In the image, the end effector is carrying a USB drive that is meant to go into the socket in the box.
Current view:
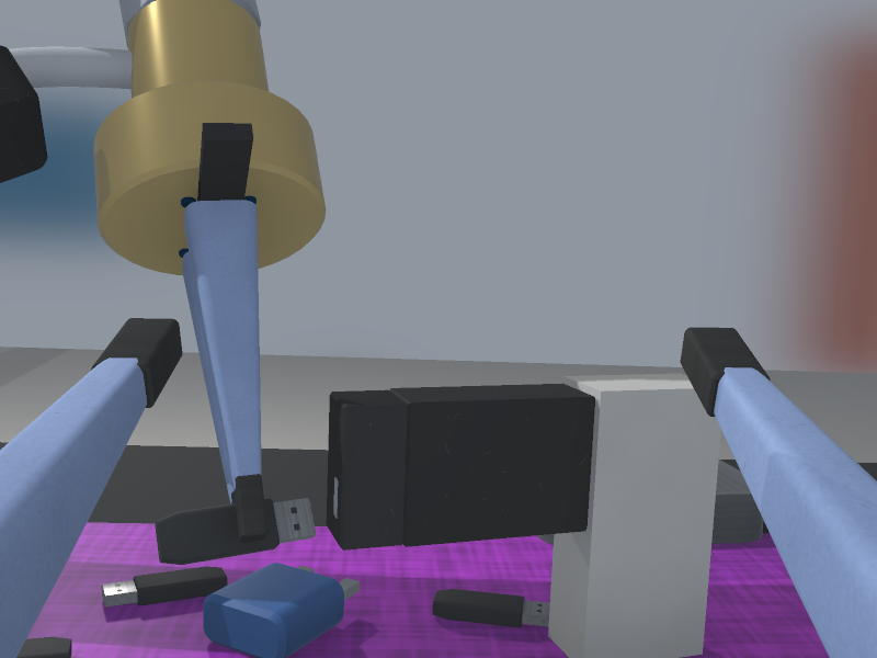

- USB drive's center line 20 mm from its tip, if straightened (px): (246, 522)
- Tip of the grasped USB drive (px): (311, 517)
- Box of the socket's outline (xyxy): [333, 476, 338, 519]
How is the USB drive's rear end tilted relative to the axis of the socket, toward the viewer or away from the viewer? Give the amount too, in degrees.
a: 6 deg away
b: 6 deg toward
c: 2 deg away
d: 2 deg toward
b
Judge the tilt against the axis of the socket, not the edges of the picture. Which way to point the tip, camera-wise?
Toward the camera.
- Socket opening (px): (335, 497)
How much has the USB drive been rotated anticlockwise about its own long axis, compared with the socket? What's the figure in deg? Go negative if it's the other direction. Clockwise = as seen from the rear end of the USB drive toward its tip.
33
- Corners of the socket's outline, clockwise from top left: (334, 476), (338, 480), (337, 519), (333, 513)
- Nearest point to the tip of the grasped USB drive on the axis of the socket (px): (311, 499)
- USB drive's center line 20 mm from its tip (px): (248, 527)
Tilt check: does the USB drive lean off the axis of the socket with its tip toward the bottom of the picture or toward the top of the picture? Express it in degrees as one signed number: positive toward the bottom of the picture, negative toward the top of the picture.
-4
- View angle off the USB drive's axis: 73 deg
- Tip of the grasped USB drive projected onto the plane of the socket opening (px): (335, 515)
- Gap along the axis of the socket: 8 mm
